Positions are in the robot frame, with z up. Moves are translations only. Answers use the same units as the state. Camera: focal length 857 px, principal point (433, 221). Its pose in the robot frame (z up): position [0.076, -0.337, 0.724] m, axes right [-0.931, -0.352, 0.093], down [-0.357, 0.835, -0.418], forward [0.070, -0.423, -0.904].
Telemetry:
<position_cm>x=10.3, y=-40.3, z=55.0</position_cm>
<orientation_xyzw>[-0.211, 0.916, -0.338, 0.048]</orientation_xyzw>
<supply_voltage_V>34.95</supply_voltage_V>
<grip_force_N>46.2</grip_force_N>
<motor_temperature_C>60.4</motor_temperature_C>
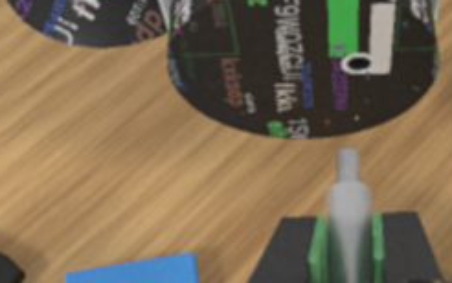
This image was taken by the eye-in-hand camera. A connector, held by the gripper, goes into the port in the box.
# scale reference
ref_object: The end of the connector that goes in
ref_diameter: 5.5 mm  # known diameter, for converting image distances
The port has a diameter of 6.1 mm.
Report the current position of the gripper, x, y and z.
x=10.3, y=-40.3, z=55.0
